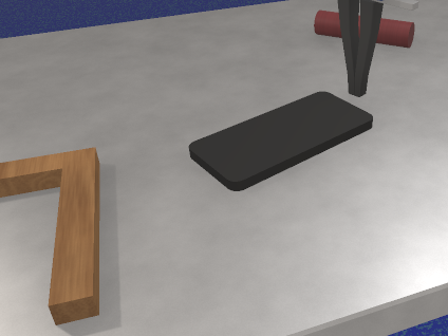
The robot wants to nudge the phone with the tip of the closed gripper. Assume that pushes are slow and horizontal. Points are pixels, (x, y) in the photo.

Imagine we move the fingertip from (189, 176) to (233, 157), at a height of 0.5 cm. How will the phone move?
It slides along with almost no turn.
